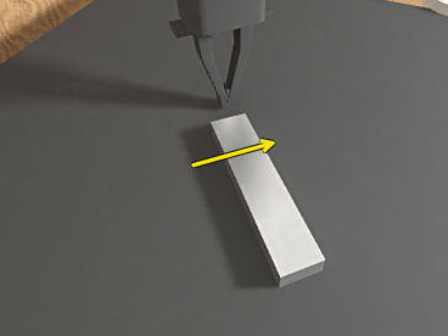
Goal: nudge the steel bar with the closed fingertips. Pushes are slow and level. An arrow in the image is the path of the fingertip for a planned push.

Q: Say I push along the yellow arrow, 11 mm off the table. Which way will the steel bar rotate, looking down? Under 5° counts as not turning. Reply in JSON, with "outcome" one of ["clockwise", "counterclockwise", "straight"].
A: {"outcome": "clockwise"}
